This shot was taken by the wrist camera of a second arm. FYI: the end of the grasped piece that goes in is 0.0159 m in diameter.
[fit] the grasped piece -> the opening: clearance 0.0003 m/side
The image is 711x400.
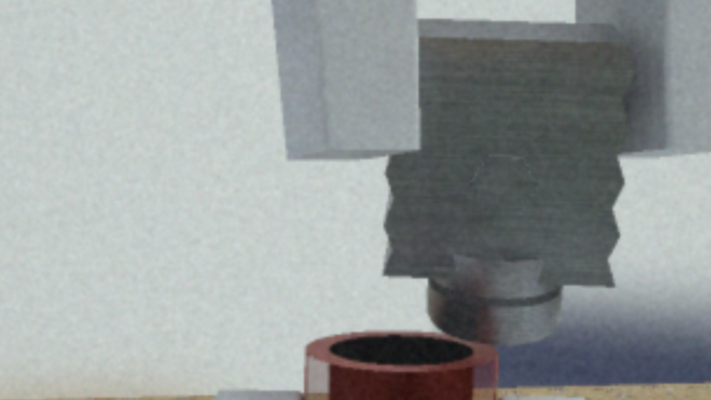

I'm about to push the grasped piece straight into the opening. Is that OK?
Not yet. Swing the grasped piece's back end 13° further from the camera, pivoting on its tip. Move the grasped piece 10.6 mm to the left and 8.6 mm nearer to the camera. Then guide it straight in.
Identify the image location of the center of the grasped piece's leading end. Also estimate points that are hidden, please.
[492, 318]
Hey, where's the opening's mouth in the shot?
[401, 349]
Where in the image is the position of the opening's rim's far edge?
[403, 335]
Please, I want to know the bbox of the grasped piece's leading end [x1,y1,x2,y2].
[430, 294, 556, 345]
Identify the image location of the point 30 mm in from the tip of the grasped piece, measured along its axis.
[507, 71]
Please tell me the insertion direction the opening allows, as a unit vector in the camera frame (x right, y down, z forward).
[-0.01, 1.00, 0.07]
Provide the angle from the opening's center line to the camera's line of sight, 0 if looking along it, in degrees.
78°
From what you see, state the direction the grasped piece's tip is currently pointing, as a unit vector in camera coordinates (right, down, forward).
[-0.02, 0.96, 0.29]
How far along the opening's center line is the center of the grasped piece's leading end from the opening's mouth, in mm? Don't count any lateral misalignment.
2.2 mm
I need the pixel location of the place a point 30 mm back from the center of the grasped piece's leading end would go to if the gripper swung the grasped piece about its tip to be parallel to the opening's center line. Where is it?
[497, 66]
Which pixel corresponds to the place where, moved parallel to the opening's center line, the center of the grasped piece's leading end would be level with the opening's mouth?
[492, 337]
